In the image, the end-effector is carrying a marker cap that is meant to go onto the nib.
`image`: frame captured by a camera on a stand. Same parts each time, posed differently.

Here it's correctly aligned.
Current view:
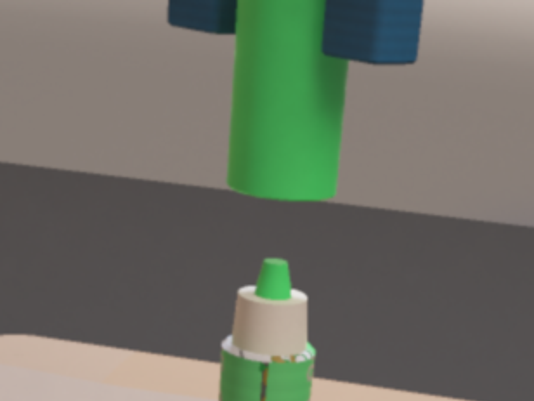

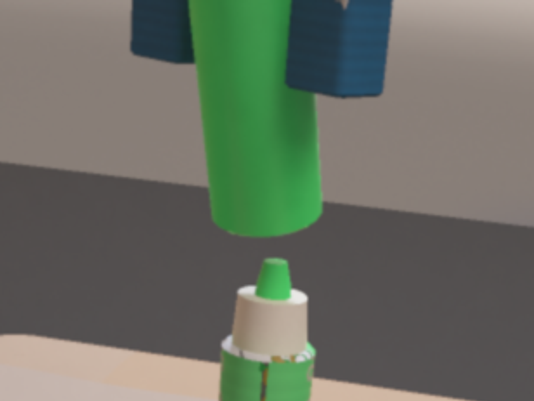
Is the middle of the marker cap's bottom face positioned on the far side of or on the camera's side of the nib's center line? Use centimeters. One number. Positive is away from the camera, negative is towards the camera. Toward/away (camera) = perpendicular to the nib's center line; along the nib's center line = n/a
-0.2
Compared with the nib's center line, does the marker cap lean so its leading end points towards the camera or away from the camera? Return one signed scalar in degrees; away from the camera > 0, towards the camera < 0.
12.9
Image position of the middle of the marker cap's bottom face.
(267, 213)
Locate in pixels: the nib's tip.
(275, 261)
